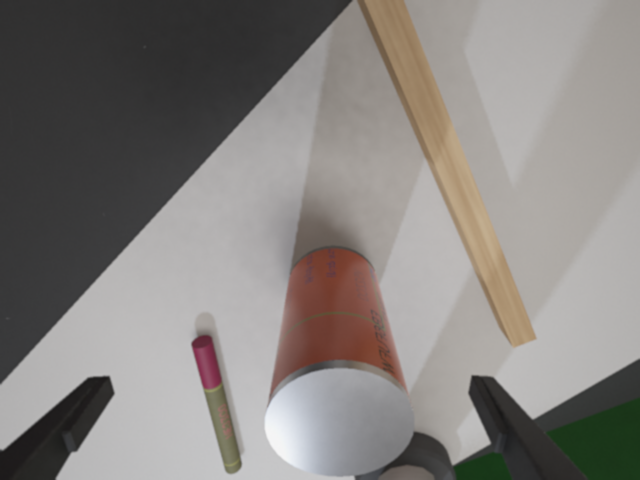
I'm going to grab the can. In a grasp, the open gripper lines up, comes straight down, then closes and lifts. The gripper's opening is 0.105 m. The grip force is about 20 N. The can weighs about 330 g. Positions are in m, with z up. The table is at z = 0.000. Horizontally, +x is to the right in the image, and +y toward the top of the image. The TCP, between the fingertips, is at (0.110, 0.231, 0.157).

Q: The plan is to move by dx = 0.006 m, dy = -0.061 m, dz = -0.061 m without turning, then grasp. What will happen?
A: It's held firmly, and lifts cleanly.

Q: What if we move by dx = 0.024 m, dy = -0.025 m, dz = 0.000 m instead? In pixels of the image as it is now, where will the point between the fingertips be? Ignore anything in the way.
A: (366, 443)

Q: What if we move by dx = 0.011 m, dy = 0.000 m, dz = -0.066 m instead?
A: (326, 275)

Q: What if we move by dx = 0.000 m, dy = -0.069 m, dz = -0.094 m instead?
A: (306, 355)

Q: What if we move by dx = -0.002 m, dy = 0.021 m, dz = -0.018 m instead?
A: (285, 290)

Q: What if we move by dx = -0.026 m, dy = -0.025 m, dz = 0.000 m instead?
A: (211, 443)

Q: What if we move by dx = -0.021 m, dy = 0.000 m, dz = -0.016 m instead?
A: (230, 348)

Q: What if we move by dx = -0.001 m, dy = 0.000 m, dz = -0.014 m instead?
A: (291, 351)
